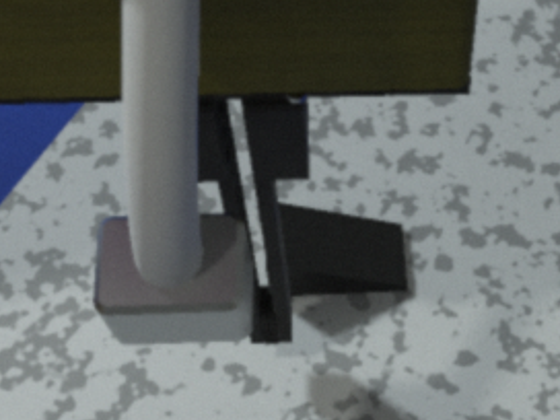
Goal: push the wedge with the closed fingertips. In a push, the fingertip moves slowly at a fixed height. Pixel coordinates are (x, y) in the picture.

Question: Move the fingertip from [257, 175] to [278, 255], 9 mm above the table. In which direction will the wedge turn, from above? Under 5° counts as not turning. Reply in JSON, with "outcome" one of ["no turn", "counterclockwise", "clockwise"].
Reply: {"outcome": "counterclockwise"}
